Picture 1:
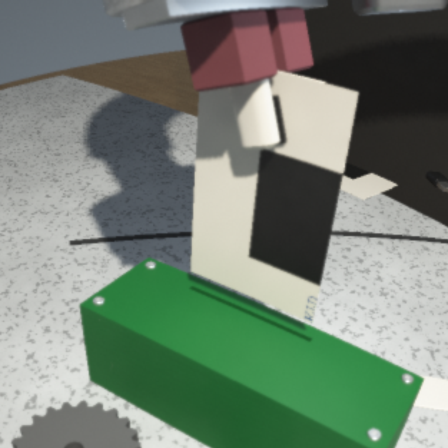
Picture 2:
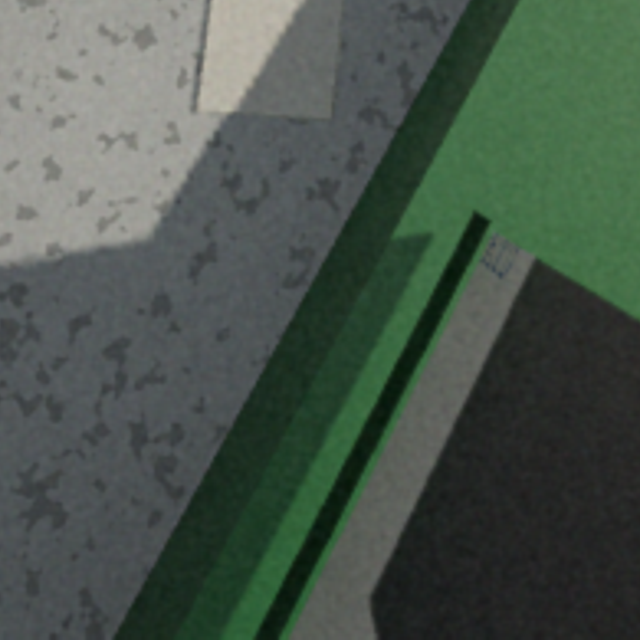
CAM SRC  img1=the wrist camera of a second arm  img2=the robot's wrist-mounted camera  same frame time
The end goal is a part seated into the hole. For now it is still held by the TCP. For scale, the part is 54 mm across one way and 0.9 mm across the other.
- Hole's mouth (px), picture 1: (248, 312)
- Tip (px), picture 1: (249, 295)
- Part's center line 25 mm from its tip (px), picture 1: (255, 238)
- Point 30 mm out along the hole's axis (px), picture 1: (255, 245)
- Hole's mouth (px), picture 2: (356, 462)
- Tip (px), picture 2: (365, 495)
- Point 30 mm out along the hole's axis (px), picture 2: (390, 609)
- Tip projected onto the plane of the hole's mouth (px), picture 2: (358, 465)
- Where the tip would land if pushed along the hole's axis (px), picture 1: (247, 312)
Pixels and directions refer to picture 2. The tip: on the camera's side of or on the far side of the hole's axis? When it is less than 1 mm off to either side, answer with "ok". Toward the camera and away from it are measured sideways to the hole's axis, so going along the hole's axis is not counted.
ok
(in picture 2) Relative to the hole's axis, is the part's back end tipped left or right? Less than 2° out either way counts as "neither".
neither
